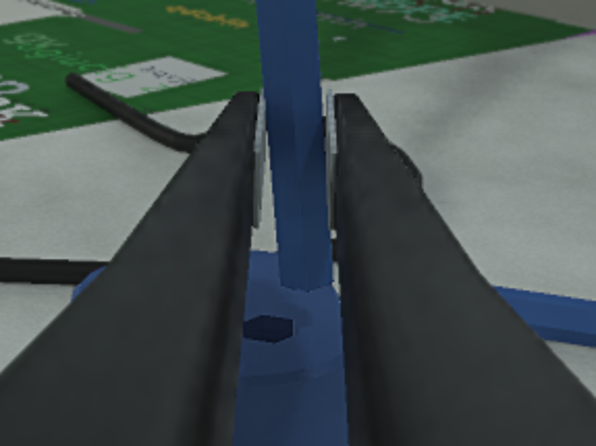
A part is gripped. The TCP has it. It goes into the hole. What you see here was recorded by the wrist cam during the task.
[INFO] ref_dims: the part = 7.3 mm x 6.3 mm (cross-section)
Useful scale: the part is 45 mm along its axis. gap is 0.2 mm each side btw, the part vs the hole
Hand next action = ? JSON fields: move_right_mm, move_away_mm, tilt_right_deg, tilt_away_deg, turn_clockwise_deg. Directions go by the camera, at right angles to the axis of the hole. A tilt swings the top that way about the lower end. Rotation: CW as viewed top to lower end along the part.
{"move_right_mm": -4.5, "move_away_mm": 0.8, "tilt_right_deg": 5, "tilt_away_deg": 7, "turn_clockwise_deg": -13}
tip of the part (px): (307, 278)
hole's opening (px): (268, 328)
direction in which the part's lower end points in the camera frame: [0.06, 0.91, 0.42]
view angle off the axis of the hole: 63.6 degrees
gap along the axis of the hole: 7.0 mm
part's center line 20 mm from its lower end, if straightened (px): (311, 118)
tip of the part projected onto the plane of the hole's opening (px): (306, 332)
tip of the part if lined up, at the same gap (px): (269, 275)
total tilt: 8.6 degrees
